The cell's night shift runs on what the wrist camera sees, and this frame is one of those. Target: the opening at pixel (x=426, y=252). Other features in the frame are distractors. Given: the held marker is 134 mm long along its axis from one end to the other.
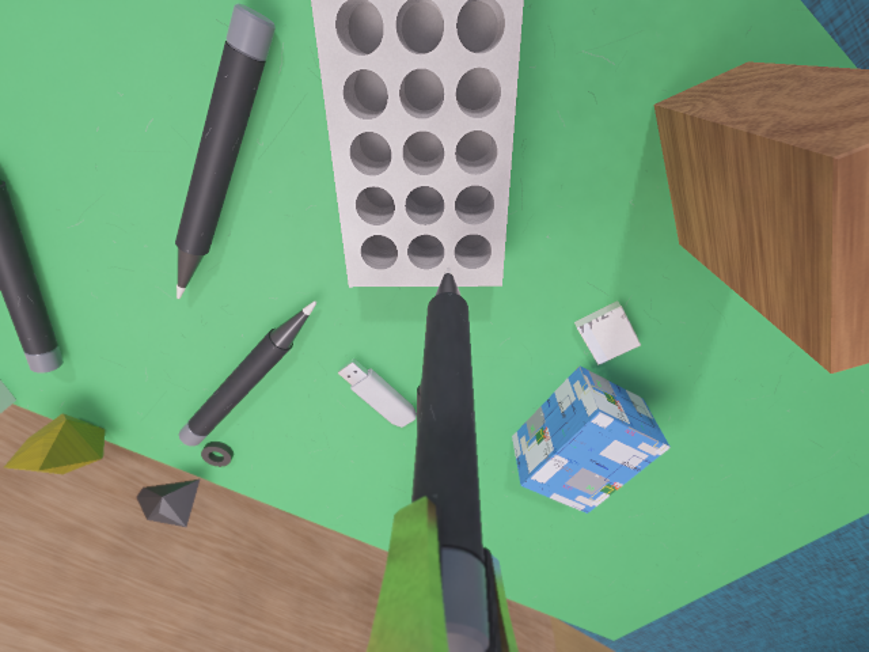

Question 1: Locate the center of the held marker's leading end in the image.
(448, 268)
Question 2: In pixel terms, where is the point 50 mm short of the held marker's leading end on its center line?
(447, 341)
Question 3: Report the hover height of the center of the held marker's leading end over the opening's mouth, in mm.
8.7 mm
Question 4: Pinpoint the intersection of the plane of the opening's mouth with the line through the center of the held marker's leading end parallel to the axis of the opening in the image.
(448, 260)
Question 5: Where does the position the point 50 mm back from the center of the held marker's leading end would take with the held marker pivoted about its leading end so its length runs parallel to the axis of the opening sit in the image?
(449, 336)
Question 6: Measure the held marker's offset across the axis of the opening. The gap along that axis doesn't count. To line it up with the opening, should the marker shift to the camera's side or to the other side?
the camera's side
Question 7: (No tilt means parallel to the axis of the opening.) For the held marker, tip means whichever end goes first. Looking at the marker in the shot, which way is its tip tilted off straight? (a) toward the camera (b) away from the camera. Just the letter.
a
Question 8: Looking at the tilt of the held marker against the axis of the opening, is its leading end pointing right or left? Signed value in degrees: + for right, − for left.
1
